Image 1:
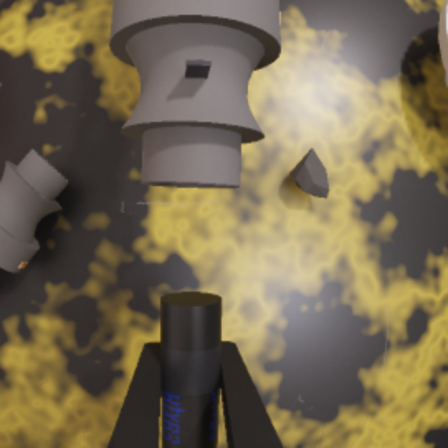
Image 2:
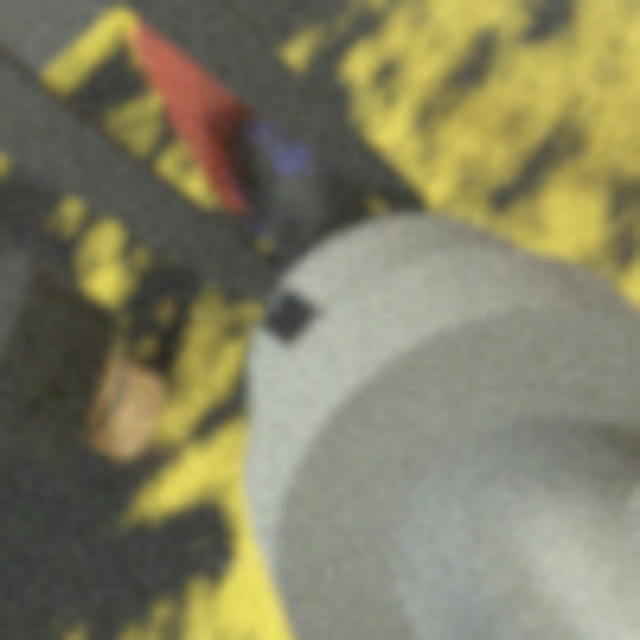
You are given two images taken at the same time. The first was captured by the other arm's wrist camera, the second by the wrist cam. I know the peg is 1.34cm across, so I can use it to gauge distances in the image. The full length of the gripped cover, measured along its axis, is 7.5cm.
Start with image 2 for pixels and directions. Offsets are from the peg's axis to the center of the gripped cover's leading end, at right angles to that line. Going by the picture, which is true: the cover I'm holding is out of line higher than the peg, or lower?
higher
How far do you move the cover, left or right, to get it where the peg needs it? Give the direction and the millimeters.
2.9 mm right
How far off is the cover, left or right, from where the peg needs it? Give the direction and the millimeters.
2.9 mm left
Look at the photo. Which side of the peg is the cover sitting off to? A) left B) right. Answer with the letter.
A
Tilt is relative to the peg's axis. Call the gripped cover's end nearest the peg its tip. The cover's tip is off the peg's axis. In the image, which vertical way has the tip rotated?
Up
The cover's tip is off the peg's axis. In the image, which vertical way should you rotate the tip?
Down
